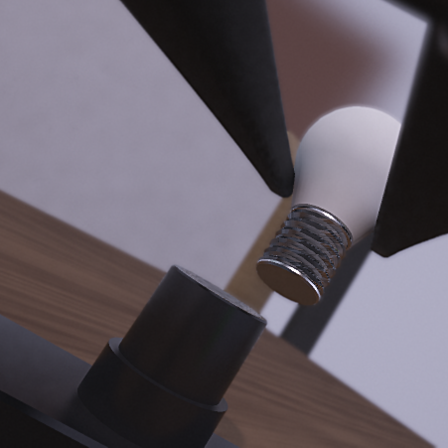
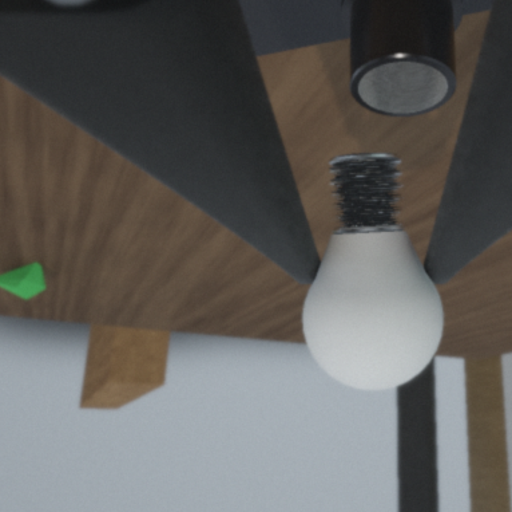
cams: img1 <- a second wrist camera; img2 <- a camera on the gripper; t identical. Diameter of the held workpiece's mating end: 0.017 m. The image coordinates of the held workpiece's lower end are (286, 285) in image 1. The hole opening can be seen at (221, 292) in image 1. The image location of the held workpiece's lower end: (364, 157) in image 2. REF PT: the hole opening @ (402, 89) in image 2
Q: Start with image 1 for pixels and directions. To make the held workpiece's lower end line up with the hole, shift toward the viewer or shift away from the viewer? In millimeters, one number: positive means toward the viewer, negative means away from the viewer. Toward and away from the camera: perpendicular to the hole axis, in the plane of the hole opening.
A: 13
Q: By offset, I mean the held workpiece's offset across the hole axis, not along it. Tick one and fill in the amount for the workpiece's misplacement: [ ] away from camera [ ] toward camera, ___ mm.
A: Away from camera, 13 mm
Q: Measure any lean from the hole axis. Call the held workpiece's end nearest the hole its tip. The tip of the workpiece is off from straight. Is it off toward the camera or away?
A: toward
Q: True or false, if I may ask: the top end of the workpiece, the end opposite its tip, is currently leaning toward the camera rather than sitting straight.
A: False
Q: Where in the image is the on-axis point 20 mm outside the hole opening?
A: (275, 207)
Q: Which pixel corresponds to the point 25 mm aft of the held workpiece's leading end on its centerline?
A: (336, 203)
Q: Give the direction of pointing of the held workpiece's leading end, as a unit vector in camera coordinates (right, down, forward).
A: [-0.45, 0.74, -0.50]
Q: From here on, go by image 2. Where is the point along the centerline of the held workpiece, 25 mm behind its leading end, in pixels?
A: (370, 268)
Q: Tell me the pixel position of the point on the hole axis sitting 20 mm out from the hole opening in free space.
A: (404, 177)
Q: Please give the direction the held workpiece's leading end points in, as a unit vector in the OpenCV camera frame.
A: [-0.05, -1.00, -0.06]
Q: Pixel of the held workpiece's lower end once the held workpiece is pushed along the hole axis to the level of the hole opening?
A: (364, 126)
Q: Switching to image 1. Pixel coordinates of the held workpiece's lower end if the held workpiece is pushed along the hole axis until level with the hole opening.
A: (266, 315)
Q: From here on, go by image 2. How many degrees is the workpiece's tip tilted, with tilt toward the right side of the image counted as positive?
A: -3°
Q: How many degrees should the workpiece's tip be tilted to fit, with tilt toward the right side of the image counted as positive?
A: 3°
